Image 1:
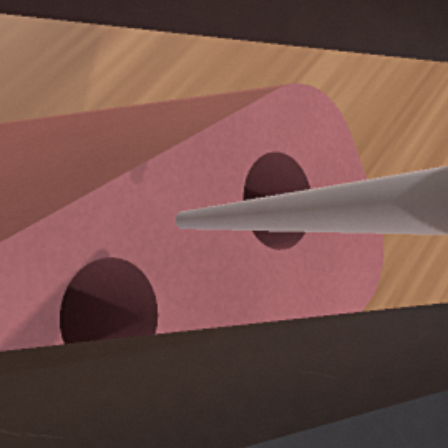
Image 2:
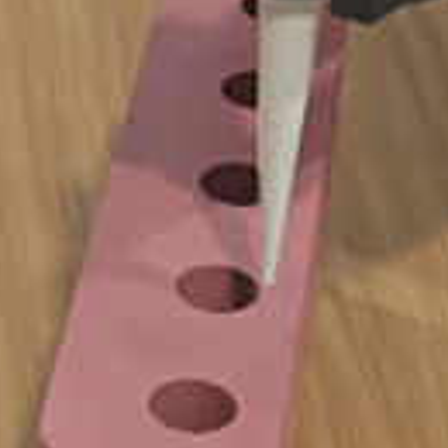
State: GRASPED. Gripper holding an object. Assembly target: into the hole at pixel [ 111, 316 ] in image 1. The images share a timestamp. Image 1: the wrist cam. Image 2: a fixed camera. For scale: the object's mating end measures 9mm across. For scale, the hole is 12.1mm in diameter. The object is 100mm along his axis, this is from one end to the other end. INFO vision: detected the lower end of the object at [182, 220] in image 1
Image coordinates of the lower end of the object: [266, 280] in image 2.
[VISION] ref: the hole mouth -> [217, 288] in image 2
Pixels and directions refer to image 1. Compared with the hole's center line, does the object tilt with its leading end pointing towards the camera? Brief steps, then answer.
If it were straight, the object would be seen about 45° from end-on
It's seen about 46° from end-on
Its rear end leans 46 - 45 = 1° away from the camera, so its leading end points towards the camera
=> Yes

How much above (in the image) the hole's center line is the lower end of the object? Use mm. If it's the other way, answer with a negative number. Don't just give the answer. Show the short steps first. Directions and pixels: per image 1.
Leading end at [182, 220], hole at [111, 316]
Gap along the axis ≈ 7.1 mm
Pushed straight in, it lands at [130, 224]
Its miss has a component of 90.5 px up in the image
Scale that way ≈ 9.68 px/mm
Offset = 90.5 / 9.68 = 9.3 mm
=> 9.3

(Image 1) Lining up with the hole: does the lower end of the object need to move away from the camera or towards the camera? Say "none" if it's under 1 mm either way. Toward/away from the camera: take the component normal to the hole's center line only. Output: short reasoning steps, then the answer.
Image 1: leading end at [182, 220], hole at [111, 316]
Image 2: leading end at [266, 280], hole at [217, 288]
Let g be the gap along the axis, d the offset away from image 1's camera, and s the offset downward in image 1
s ≈ -9.4 mm
In image 1 it looks 6.5 mm out along the axis: 0.66 g + 0.75 d + 0.04 s = 6.5
In image 2 it looks 1.7 mm out along the axis: 0.82 g - 0.5 d + 0.28 s = 1.7
Solving: g = 7.1 mm, d = 2.9 mm
=> Towards

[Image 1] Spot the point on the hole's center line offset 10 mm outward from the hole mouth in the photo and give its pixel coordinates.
[185, 313]

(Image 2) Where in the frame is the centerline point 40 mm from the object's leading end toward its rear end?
[287, 33]

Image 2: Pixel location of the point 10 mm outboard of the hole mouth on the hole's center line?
[222, 230]

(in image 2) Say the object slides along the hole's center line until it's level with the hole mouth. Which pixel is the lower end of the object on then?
[262, 321]
